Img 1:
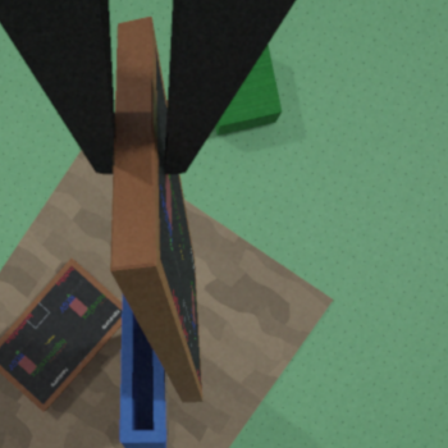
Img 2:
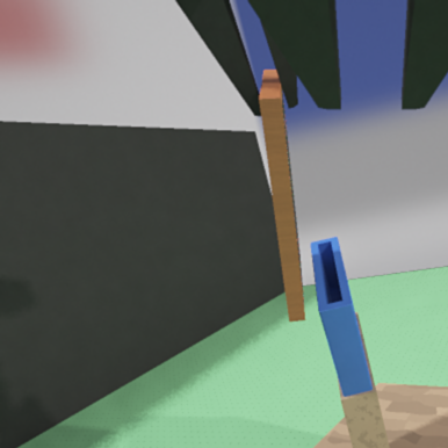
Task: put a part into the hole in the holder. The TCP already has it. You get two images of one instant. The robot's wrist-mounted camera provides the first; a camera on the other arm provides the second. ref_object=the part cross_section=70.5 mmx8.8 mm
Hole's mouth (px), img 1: [142, 351]
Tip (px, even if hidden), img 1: [189, 327]
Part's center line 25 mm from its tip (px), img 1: [182, 304]
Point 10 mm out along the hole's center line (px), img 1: [141, 343]
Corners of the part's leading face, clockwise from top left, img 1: [178, 263], [194, 261], [201, 401], [183, 401]
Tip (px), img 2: [295, 286]
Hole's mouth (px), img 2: [328, 269]
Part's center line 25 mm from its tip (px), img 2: [291, 250]
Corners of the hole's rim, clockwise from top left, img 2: [317, 244], [330, 241], [342, 300], [326, 304]
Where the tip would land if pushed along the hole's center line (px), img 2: [295, 287]
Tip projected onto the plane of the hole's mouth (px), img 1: [189, 328]

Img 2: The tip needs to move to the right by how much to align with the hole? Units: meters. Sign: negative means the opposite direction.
+0.023

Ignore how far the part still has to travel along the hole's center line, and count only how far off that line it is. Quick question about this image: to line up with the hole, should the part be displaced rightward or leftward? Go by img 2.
It should be displaced rightward.

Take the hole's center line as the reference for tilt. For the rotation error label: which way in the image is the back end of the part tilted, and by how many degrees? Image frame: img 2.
Right, 9°

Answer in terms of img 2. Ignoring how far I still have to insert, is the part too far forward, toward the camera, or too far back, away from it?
It's too far forward.
